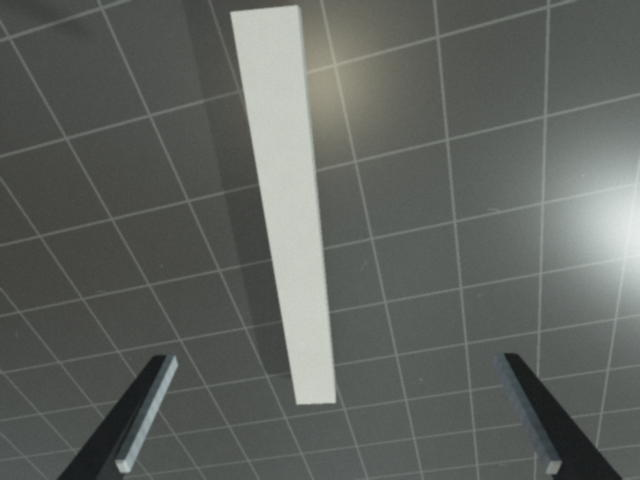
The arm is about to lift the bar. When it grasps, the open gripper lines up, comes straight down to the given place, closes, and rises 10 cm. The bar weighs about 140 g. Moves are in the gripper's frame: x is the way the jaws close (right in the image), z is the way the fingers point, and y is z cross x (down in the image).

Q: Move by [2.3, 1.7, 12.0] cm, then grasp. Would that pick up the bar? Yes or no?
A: No

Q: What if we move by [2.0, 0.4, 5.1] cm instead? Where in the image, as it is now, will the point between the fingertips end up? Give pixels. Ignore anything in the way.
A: [379, 271]

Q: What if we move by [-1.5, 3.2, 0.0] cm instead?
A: [290, 428]

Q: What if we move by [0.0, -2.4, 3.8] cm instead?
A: [331, 226]

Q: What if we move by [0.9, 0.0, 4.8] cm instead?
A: [355, 269]
